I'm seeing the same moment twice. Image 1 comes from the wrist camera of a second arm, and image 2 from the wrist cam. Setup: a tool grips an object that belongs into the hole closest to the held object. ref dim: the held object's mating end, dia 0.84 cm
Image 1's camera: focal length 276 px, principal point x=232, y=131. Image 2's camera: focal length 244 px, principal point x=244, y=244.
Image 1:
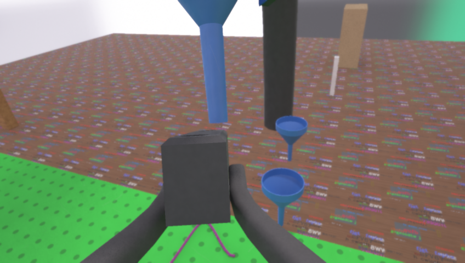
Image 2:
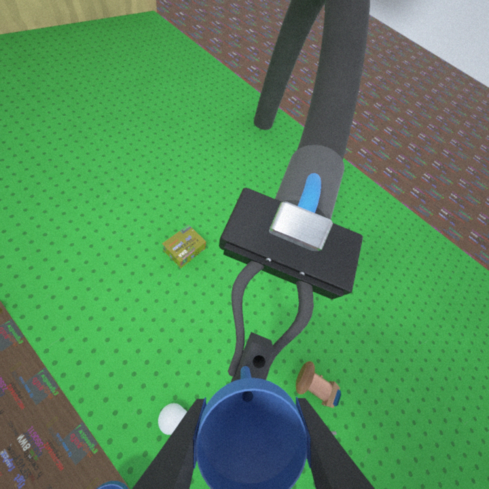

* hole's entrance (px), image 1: x=194, y=135
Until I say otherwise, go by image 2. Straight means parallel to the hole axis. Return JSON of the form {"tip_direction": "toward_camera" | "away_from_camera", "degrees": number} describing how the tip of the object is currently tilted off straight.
{"tip_direction": "away_from_camera", "degrees": 2}
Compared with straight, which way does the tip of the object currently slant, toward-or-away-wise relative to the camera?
Away from the camera
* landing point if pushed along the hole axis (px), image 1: x=219, y=133
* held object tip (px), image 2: x=245, y=370
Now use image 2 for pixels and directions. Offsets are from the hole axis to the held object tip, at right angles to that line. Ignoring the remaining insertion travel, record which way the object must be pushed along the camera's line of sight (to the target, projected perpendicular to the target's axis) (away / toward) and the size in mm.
Toward, 4.1 mm
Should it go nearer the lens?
Yes
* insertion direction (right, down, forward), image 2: [0.00, 0.03, 1.00]
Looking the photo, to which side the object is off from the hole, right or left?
Left
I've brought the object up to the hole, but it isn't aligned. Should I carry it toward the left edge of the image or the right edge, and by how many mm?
The right edge, 10.8 mm
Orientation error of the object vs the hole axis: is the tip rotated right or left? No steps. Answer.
left
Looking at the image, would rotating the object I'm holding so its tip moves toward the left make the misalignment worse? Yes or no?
Yes
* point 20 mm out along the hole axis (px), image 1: x=190, y=74
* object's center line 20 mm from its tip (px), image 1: x=214, y=66
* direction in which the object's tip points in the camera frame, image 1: [0.08, 0.99, 0.08]
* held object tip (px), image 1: x=218, y=122
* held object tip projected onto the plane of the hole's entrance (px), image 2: x=245, y=368
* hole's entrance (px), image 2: x=259, y=361
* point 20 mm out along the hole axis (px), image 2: x=260, y=375
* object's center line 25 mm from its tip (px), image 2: x=246, y=388
